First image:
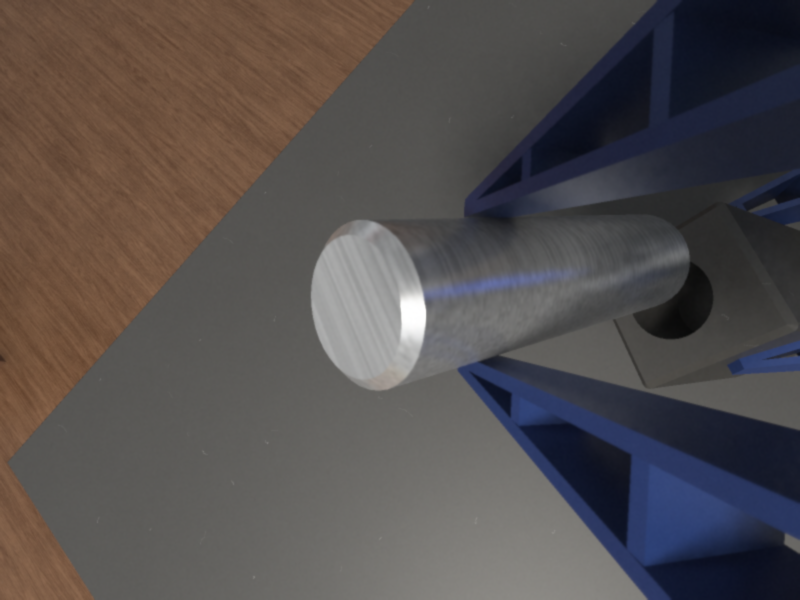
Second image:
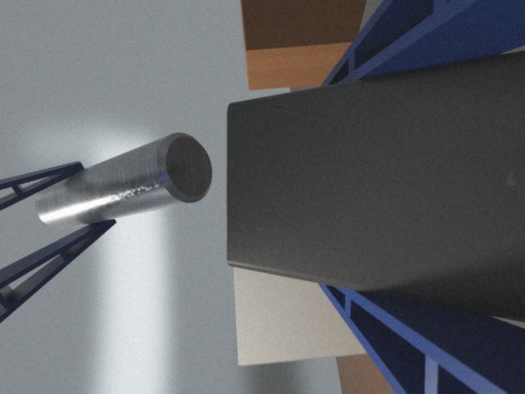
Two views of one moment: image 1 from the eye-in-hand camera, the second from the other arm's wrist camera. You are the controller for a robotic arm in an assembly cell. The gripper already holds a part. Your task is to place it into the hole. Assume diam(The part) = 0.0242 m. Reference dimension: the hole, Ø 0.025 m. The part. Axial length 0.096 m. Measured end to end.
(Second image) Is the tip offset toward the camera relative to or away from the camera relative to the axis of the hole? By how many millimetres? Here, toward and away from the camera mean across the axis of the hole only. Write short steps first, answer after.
The second image: tip at (190, 166), hole at (277, 180)
The first image: tip at (642, 261), hole at (669, 298)
Let g be the gap along the axis, d the offset away from the second image's camera, and s the offset downward in the second image
s ≈ -5.1 mm
In the second image it looks 29.2 mm out along the axis: 0.83 g - 0.56 d - 0.02 s = 29.2
In the first image it looks 7.1 mm out along the axis: 0.42 g + 0.78 d - 0.46 s = 7.1
Solving: g = 28.7 mm, d = -9.4 mm
Final answer: toward, 9.4 mm

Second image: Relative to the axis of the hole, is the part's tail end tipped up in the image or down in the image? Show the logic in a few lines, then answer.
Tip at (190, 166)
50 mm back along its center line: (110, 190)
If it were straight, that would be at (109, 169)
The difference has a component of 20.6 px down in the image
At about 2.39 px/mm, that's 20.6 / 2.39 = 8.6 mm
Its tail end leans asin(8.6 / 50) = 10° that way, so its tip points up in the image
Final answer: down
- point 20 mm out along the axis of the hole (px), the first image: (635, 295)
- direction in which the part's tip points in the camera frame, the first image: [0.73, -0.12, 0.68]
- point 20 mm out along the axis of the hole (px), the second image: (229, 180)
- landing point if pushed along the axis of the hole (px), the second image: (259, 163)
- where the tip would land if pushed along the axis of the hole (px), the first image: (691, 269)
